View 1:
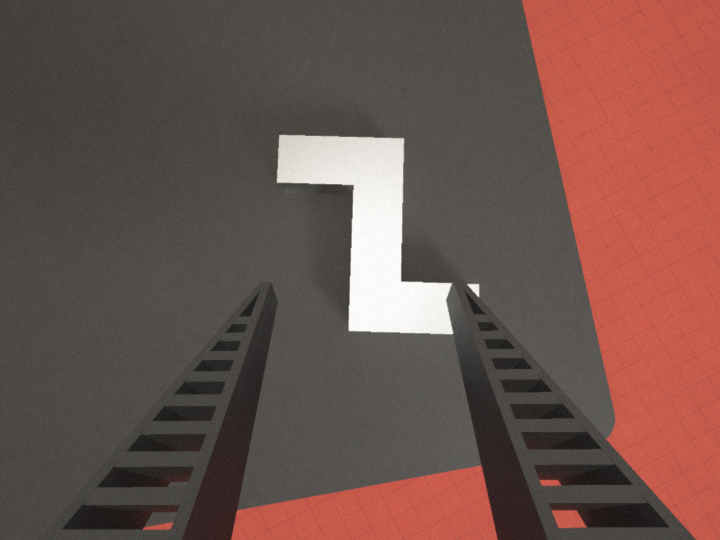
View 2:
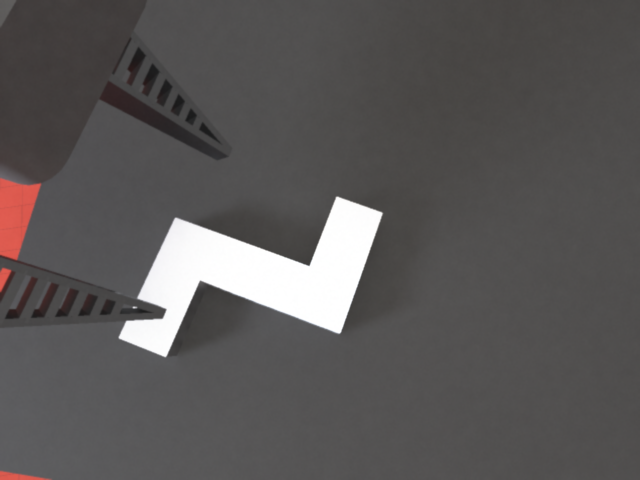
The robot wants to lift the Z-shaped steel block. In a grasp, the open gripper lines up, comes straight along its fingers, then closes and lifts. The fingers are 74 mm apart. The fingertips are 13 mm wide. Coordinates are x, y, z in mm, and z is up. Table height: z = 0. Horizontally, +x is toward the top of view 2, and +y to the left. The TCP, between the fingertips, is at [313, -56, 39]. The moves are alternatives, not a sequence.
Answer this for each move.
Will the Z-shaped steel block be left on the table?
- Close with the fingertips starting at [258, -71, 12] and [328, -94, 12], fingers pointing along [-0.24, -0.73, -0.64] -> No
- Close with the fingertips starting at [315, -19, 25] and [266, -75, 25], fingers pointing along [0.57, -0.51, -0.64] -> Yes
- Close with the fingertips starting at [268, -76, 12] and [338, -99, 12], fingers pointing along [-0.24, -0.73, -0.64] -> No
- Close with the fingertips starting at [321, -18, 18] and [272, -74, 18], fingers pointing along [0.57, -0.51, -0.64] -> Yes
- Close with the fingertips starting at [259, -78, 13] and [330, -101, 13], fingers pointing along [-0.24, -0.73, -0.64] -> No
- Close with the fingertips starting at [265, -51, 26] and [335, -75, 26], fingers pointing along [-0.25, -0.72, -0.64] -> Yes
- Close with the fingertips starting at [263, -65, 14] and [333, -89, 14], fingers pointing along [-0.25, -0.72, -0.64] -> No
